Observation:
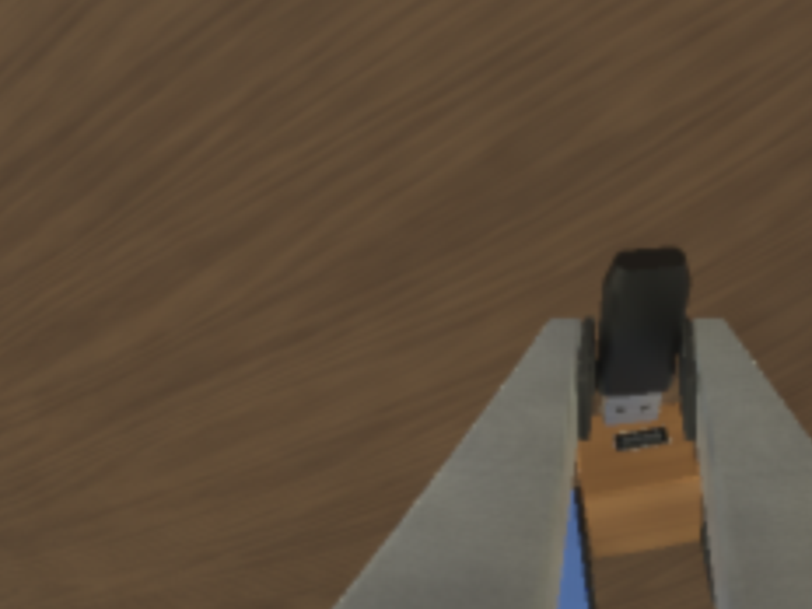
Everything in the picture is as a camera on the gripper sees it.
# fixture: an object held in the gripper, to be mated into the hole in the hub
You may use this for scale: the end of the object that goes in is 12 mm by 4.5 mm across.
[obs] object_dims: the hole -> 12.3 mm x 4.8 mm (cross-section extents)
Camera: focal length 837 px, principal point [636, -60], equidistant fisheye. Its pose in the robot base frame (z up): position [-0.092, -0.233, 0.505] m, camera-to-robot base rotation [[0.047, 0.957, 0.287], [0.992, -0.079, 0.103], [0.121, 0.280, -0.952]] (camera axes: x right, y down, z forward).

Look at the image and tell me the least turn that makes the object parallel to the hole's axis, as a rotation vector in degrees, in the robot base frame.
[1, 0, 7]
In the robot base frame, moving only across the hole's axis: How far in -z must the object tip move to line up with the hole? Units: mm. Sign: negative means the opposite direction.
3
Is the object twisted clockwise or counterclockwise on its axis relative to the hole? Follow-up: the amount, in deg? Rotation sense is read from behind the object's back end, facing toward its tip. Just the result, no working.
0.5° counterclockwise
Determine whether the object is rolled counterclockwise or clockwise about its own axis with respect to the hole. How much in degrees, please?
0.5° counterclockwise
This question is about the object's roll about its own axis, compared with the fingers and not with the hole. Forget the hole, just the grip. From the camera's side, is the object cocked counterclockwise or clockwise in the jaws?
counterclockwise
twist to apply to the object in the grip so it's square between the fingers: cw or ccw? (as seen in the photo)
cw
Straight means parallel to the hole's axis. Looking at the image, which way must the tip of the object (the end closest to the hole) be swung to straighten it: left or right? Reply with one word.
right
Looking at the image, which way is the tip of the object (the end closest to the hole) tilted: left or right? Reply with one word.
left
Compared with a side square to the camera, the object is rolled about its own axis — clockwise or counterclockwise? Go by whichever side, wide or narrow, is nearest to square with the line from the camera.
Counterclockwise
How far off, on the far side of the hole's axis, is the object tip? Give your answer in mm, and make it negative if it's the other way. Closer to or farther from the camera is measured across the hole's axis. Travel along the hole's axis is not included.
-3
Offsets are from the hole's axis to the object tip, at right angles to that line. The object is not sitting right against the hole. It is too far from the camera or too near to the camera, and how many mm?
Too near to the camera, by 3 mm.
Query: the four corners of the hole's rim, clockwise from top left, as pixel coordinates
[613, 435], [665, 426], [669, 442], [617, 451]
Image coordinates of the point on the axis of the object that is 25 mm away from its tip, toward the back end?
[638, 345]
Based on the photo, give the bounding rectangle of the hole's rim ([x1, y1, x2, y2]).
[613, 426, 669, 451]
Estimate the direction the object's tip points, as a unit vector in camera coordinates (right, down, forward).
[-0.09, 0.93, 0.36]
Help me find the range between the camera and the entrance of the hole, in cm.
20.8 cm
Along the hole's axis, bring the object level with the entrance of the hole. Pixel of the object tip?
[631, 449]
